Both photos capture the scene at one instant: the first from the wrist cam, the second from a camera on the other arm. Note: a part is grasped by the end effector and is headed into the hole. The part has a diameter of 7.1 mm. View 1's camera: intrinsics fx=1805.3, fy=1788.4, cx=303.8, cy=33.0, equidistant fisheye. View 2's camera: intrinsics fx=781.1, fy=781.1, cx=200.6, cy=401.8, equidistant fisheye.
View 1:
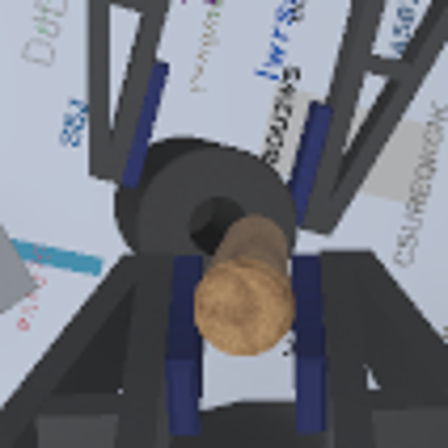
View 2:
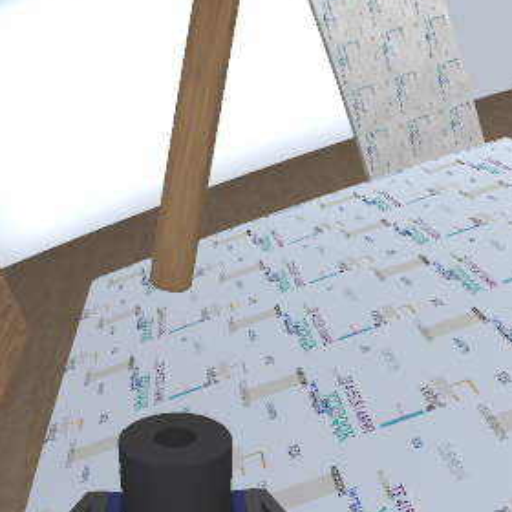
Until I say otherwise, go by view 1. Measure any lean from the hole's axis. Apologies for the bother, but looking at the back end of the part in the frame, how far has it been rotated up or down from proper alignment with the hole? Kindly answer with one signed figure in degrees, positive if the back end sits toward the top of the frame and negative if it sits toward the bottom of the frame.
+2°
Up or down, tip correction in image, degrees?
Up 2°
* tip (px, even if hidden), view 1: [255, 247]
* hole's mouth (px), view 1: [218, 226]
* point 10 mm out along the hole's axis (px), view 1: [229, 233]
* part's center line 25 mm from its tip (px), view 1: [252, 261]
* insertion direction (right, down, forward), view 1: [-0.18, 0.02, 0.98]
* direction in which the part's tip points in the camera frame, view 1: [-0.02, 0.06, 1.00]
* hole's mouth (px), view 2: [175, 437]
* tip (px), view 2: [169, 286]
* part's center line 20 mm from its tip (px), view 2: [188, 168]
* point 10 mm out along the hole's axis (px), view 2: [173, 386]
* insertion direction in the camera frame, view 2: [0.01, 0.90, 0.44]
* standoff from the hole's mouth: 28.3 mm
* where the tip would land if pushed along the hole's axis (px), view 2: [173, 437]
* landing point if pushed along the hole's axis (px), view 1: [220, 226]
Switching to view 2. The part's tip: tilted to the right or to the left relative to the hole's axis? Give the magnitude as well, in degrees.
left, 10°
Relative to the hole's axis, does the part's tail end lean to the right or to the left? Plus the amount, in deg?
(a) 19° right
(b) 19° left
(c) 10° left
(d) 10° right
d
